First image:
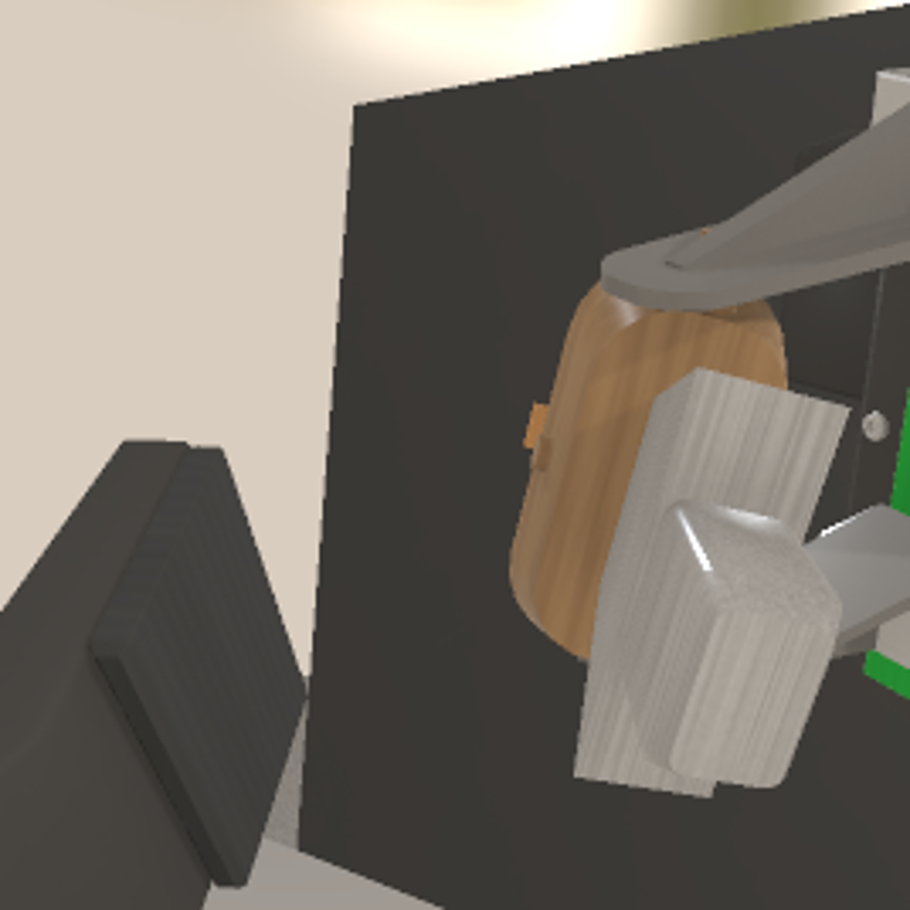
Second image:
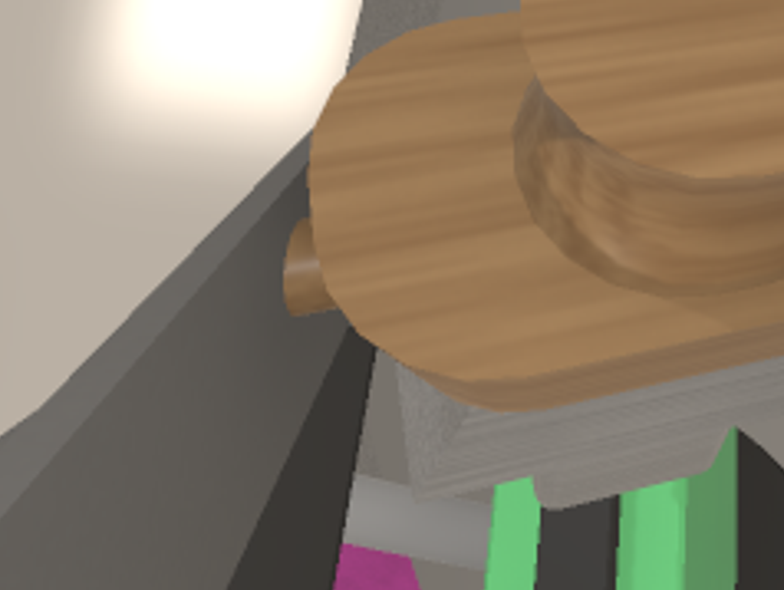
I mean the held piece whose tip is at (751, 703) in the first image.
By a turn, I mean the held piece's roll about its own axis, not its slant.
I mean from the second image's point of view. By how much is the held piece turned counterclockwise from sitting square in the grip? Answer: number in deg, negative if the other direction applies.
16
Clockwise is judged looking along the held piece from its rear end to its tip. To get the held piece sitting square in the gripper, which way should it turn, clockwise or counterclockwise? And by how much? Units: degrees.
clockwise, 16°
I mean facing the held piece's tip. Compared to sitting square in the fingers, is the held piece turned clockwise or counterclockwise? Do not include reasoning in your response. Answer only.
clockwise
